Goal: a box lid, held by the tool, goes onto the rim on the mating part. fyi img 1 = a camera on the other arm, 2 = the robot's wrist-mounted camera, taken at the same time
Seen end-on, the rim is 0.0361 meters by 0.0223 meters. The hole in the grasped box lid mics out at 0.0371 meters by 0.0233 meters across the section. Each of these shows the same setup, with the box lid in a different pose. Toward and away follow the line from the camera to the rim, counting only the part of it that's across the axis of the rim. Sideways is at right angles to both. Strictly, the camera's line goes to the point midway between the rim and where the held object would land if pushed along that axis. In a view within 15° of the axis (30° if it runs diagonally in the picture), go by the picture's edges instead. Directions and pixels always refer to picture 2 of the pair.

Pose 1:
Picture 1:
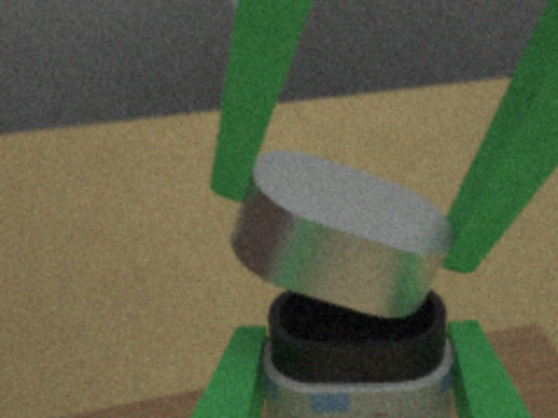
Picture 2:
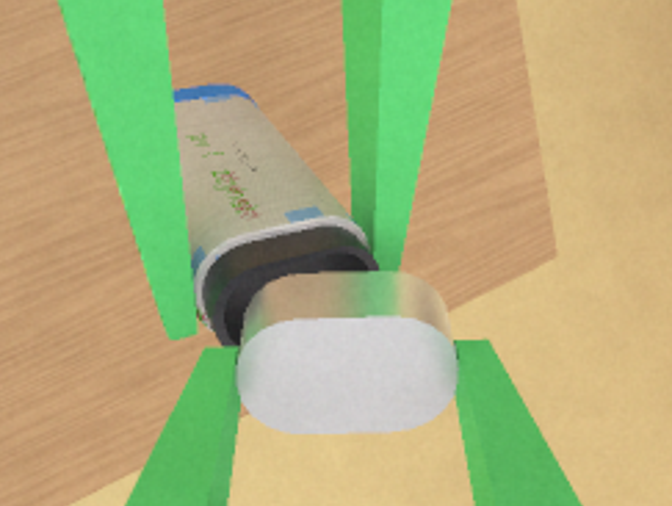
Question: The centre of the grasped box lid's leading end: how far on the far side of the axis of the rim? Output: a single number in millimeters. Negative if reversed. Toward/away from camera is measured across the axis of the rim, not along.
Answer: +2.3

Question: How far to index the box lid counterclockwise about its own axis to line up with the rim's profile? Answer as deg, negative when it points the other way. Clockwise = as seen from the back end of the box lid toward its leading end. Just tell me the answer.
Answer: 0

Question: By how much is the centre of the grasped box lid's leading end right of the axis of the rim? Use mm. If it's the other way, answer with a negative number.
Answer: +4.8

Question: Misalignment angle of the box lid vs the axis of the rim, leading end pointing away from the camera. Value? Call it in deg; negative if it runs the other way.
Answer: +12

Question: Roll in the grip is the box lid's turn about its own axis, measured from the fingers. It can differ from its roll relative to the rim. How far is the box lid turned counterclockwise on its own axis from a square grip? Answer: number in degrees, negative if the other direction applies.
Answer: 0

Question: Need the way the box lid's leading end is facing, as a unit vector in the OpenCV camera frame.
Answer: [-0.03, -0.43, 0.90]

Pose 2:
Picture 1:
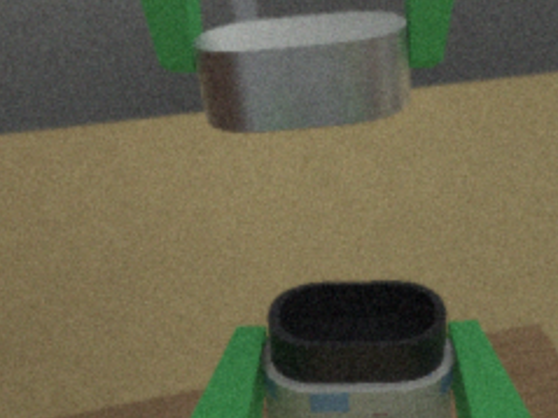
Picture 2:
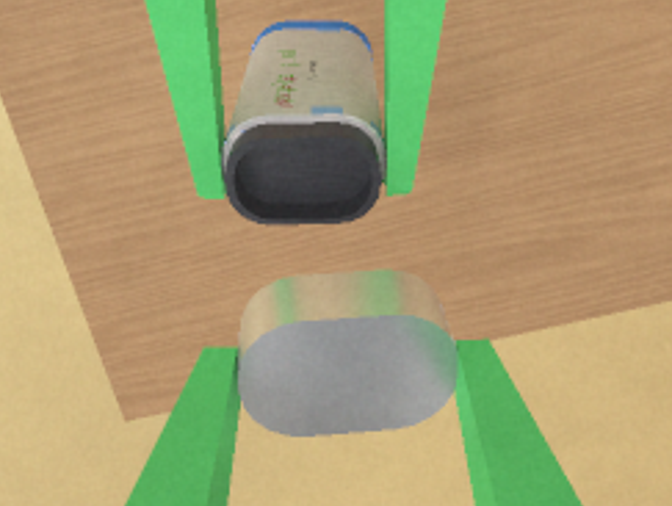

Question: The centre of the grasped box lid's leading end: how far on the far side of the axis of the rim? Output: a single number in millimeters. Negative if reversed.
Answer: +12.4

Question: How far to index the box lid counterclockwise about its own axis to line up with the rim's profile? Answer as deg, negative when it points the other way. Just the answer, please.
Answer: 0

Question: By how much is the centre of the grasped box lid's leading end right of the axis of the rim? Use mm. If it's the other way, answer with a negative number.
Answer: +9.1

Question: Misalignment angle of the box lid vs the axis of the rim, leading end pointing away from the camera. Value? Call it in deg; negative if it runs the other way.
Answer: 0

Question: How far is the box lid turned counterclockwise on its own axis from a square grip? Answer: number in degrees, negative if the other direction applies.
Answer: 0

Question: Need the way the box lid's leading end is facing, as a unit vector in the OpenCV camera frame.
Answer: [-0.10, -0.43, 0.90]

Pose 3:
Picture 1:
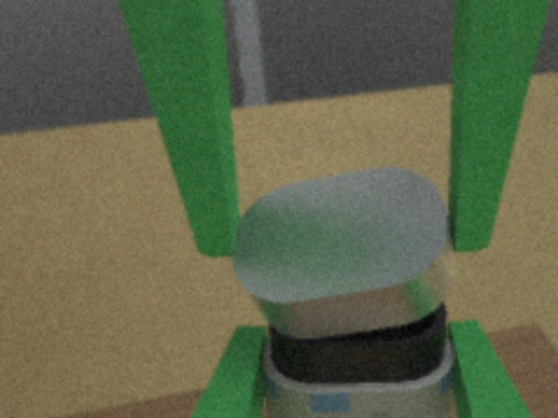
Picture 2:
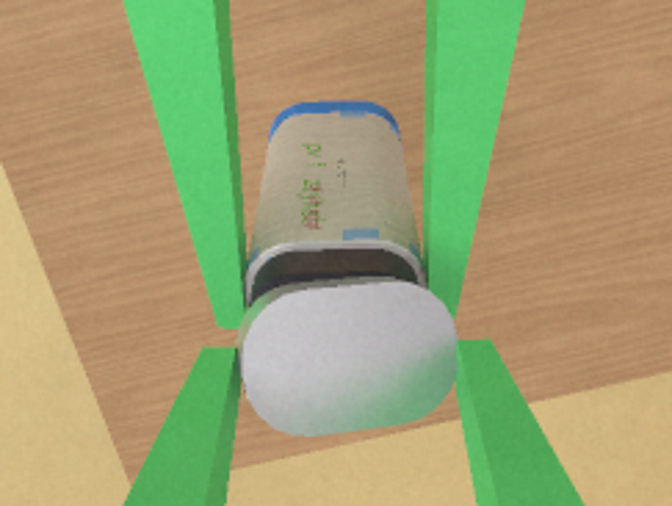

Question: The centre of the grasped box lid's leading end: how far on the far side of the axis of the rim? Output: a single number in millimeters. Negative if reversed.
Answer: -0.1

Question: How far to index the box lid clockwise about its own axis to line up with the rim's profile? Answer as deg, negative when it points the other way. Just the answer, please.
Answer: 0

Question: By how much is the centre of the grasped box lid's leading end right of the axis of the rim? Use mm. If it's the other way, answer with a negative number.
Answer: +0.4

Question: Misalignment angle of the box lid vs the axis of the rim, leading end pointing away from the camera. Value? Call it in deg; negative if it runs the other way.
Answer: +28

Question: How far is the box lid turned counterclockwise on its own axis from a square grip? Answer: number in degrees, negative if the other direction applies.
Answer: +3

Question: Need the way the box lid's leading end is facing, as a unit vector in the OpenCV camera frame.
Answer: [-0.21, 0.04, 0.98]
